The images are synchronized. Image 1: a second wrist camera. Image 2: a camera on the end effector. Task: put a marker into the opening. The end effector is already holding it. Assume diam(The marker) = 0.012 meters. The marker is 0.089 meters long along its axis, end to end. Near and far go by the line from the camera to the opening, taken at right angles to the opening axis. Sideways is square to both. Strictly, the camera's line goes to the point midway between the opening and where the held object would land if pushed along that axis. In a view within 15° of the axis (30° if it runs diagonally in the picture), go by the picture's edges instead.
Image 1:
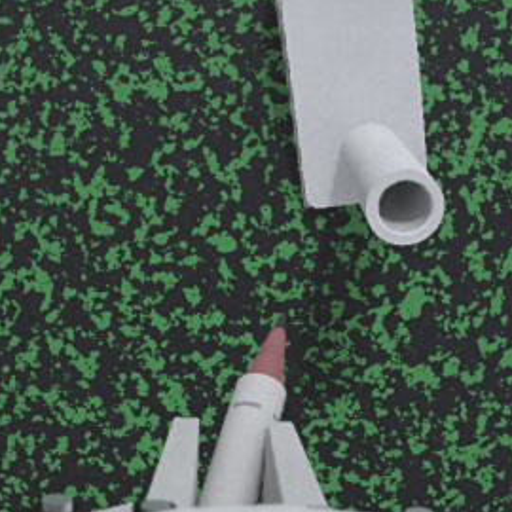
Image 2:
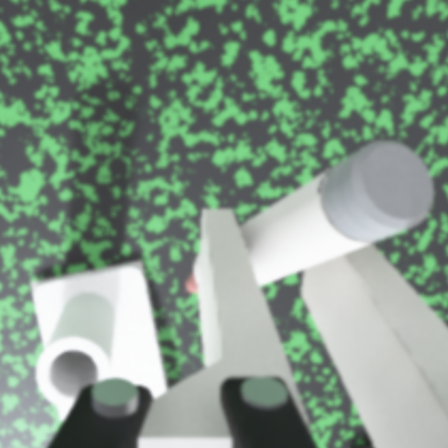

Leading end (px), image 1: [283, 314]
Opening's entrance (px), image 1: [405, 207]
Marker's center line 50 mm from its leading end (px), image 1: [235, 475]
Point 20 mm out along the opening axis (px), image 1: [421, 233]
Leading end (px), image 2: [185, 288]
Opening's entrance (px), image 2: [73, 373]
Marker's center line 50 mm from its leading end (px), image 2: [266, 247]
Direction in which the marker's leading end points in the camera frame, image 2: [-0.23, 0.23, 0.95]
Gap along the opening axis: 10.9 mm
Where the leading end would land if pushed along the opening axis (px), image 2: [182, 280]
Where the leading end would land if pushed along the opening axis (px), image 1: [281, 296]
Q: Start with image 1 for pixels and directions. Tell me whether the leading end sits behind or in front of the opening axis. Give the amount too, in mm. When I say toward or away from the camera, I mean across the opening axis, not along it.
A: Behind, 12.7 mm
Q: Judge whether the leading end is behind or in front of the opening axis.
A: Behind
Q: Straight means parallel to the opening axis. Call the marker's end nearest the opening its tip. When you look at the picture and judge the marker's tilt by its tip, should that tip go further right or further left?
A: The tip should go further left.
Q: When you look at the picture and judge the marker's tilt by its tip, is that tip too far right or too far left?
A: The tip is too far right.
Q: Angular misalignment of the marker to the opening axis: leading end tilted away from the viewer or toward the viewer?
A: Toward
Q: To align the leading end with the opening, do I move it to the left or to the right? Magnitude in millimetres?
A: Right, 38.8 mm
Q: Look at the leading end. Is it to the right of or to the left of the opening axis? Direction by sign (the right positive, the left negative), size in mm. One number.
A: -38.8
